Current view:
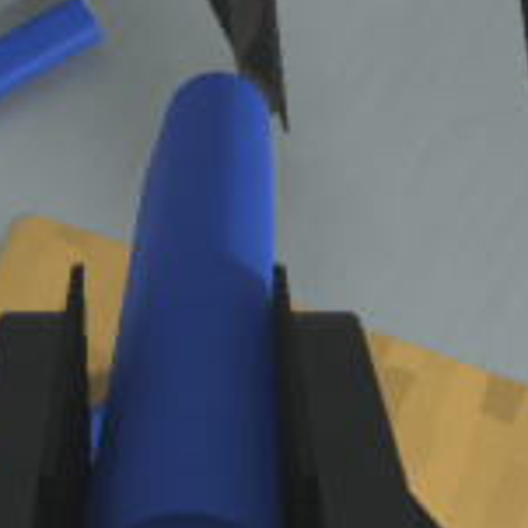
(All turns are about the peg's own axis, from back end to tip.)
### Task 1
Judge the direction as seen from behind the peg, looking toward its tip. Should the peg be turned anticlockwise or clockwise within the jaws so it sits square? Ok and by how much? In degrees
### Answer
18° anticlockwise
